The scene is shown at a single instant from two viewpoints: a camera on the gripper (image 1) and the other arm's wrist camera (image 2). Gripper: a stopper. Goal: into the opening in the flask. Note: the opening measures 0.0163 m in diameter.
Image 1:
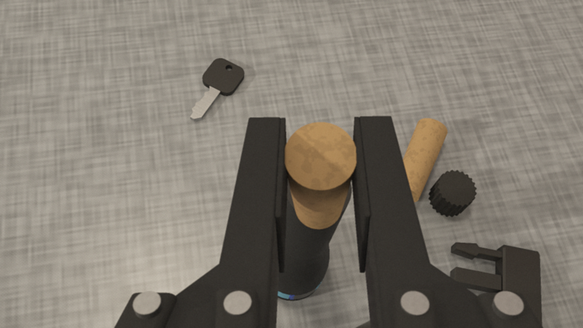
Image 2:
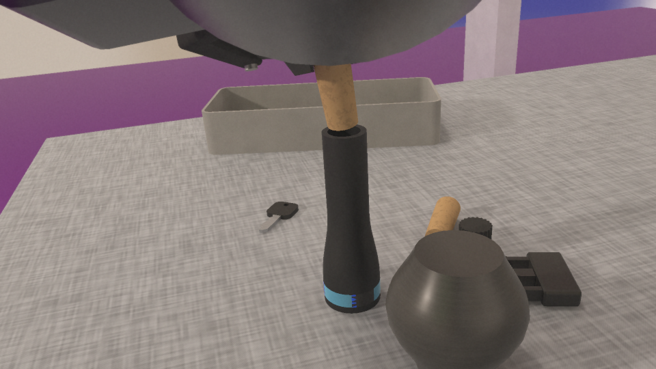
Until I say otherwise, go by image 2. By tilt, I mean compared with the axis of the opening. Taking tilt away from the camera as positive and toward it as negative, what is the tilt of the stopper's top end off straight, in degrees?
-7°
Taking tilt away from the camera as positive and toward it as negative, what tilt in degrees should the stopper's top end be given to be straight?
+7°
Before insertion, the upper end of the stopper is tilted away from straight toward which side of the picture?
Left
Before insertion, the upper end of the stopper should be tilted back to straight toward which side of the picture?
Right
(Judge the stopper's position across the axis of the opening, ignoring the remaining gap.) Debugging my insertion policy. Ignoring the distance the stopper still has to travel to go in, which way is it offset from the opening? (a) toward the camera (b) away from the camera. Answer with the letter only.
a
